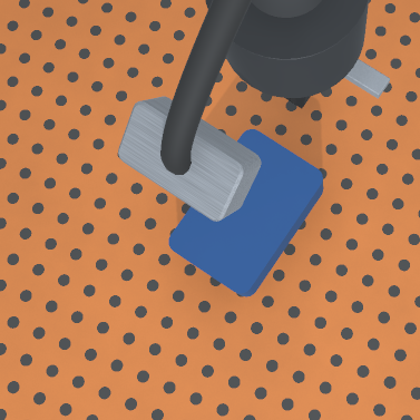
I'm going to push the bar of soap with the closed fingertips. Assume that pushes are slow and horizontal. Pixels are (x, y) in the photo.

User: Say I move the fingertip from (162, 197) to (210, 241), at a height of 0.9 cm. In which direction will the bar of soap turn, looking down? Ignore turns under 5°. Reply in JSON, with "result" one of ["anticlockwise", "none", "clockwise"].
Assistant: {"result": "anticlockwise"}
